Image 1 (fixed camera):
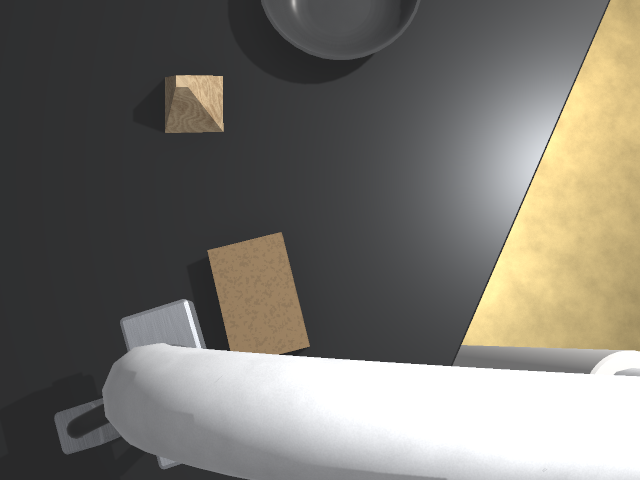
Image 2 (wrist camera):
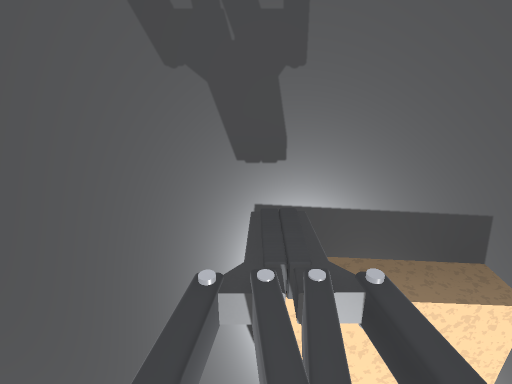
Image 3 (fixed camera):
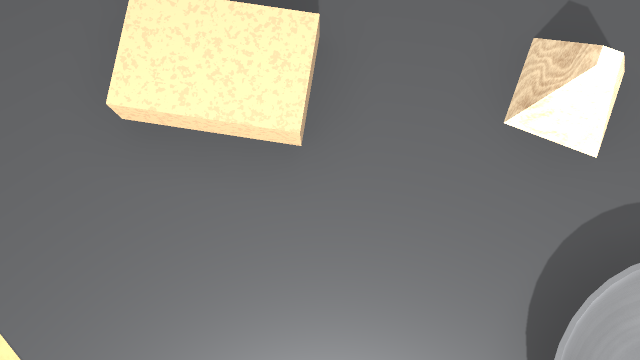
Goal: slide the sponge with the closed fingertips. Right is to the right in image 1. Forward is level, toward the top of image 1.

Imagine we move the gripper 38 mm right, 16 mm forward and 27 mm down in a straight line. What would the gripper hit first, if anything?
The sponge
